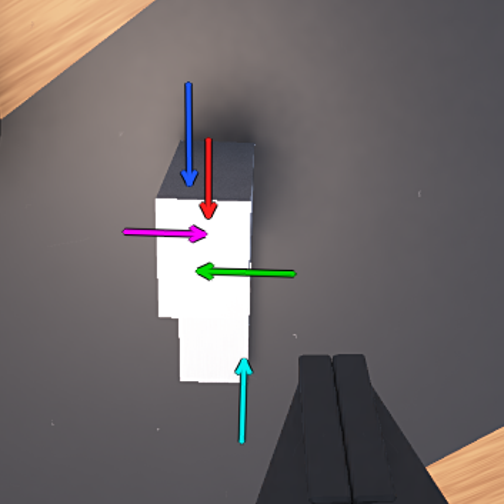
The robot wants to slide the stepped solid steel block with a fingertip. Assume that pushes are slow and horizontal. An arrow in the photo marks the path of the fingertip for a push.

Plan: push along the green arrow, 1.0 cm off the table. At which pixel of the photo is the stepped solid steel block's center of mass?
[212, 246]

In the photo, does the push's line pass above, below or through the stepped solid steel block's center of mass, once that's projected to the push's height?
Below it

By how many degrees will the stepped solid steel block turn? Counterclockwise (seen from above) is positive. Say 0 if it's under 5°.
-32
